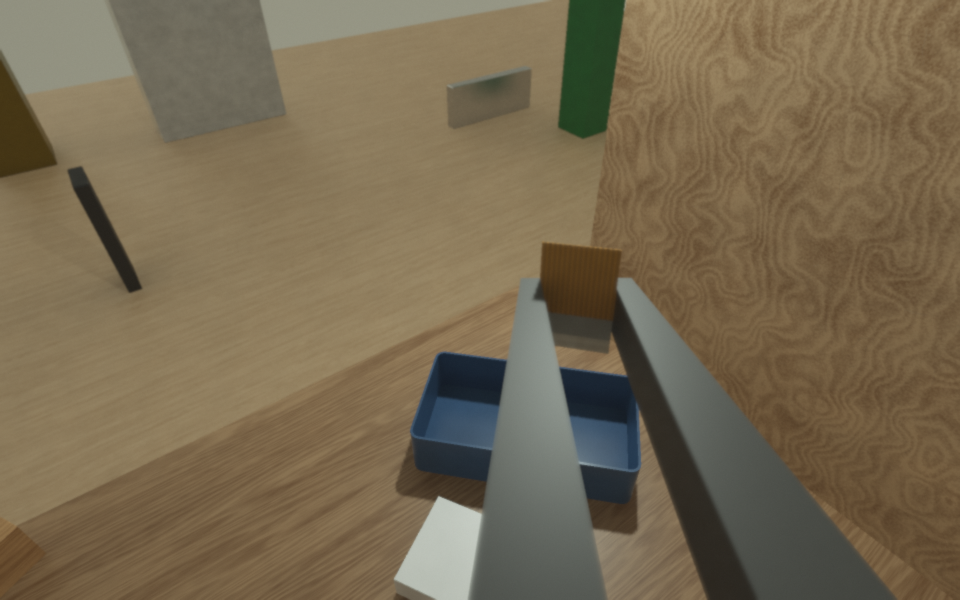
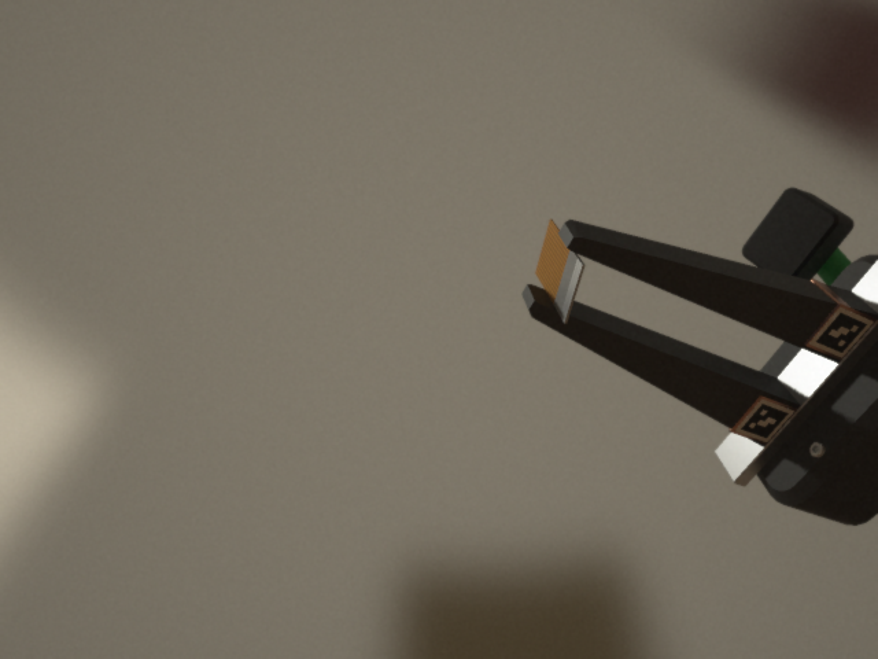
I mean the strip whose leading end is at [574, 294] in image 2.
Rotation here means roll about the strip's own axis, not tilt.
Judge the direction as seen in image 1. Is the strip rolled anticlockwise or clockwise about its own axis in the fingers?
clockwise
